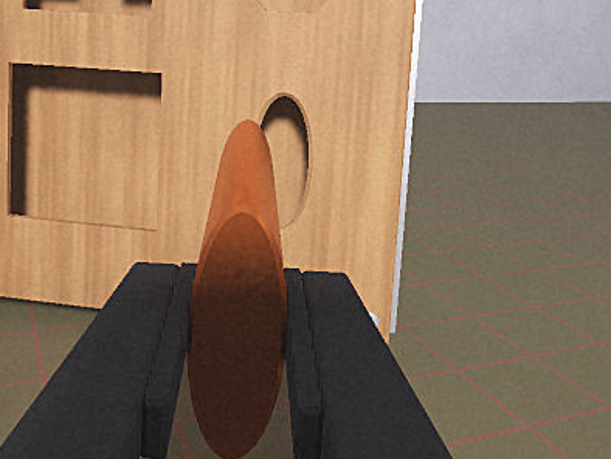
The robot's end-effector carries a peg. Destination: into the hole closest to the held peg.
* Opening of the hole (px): x=280, y=164
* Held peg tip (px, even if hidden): x=244, y=196
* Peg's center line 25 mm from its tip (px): x=242, y=240
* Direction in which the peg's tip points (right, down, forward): [0.00, -0.12, 0.99]
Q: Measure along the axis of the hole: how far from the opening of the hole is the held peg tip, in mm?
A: Unclear from nearly end-on: probably 17 to 35 mm. A side view would help.
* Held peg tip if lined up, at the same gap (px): x=263, y=197
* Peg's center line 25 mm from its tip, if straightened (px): x=218, y=237
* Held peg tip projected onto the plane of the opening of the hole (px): x=265, y=163
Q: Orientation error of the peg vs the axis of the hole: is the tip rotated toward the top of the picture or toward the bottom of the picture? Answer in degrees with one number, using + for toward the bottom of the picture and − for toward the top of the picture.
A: -1
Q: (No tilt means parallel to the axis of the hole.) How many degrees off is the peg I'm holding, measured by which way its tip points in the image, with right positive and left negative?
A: -9°
